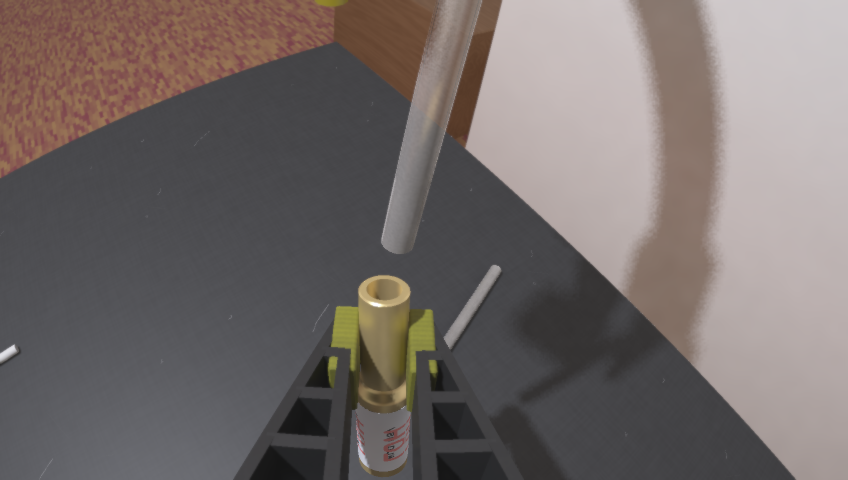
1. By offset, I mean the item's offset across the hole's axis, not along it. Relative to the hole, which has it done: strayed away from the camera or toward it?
away
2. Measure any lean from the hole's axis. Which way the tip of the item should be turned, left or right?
It should be turned to the right.
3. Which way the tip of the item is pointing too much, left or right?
It points too much to the left.
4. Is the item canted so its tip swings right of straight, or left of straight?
Left
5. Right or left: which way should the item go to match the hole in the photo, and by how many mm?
Left, 2.9 mm
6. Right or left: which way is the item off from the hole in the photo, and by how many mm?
Right, 2.9 mm
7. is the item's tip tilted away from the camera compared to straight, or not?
yes
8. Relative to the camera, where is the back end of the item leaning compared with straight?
Toward the camera
